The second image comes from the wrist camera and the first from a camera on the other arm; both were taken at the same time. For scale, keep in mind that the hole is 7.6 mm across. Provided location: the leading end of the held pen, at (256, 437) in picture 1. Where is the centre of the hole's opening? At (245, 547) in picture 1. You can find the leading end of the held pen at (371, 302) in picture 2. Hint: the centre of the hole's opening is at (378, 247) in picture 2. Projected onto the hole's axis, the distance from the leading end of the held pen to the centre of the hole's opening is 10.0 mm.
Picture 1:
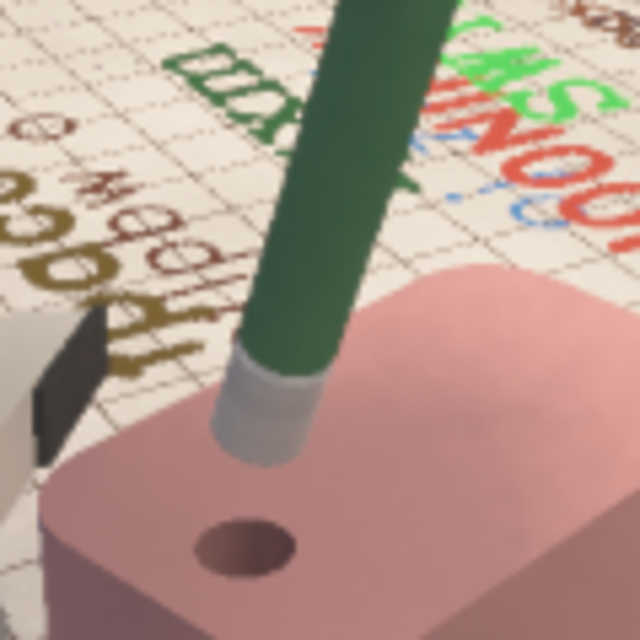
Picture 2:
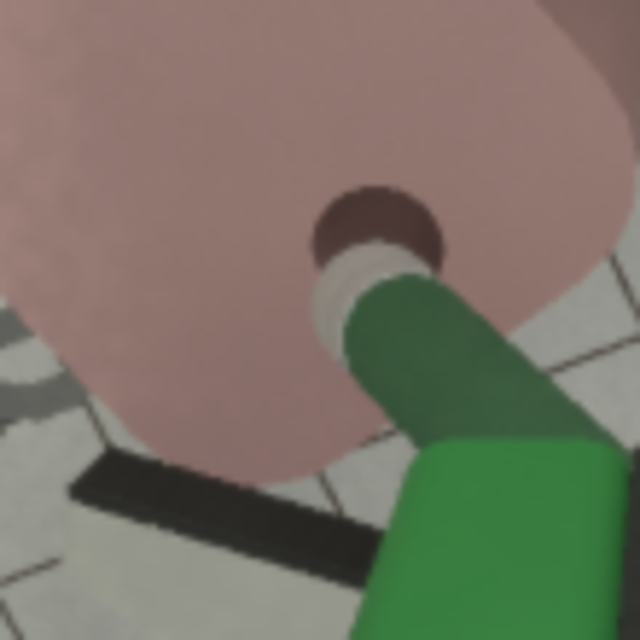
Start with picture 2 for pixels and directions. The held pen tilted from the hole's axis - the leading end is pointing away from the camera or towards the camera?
Away

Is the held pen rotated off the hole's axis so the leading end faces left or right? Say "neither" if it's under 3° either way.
Left

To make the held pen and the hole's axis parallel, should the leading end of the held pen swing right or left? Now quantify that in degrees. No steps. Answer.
Right, 13°

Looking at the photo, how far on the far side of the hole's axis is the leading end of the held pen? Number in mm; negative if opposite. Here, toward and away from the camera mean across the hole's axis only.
-1.0

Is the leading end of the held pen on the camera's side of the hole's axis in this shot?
Yes

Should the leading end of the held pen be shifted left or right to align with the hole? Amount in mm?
Left, 0.3 mm
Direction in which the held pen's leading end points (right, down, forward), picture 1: [-0.28, 0.72, 0.63]
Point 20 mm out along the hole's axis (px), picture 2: (345, 392)
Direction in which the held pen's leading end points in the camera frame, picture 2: [-0.27, -0.24, 0.93]
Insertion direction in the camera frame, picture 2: [0.01, -0.45, 0.89]
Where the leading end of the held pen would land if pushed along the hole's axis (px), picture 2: (386, 233)
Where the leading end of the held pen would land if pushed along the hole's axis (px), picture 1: (258, 551)
